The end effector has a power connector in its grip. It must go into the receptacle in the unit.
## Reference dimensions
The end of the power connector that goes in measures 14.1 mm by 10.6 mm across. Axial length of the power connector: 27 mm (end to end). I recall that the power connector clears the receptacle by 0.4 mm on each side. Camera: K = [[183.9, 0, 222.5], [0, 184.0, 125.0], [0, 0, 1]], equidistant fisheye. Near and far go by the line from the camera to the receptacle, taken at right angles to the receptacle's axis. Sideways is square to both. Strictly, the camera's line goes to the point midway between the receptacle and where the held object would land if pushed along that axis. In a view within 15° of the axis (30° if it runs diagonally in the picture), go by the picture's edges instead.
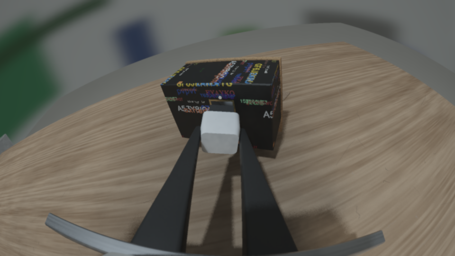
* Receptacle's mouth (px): (222, 108)
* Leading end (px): (221, 112)
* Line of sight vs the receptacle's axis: 43°
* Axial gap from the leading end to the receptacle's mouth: 4.5 mm
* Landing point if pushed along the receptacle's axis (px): (224, 108)
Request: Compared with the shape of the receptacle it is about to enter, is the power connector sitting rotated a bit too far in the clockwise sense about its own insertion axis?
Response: Yes
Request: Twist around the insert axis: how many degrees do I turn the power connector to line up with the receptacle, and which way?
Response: 14°, counterclockwise
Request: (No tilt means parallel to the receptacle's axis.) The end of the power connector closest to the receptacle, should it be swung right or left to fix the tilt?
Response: It should be swung right.
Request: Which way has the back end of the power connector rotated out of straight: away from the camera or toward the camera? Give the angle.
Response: Toward the camera, 12°
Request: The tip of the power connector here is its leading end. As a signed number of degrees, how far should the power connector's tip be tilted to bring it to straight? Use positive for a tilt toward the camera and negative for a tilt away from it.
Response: +12°
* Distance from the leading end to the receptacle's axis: 1.1 mm
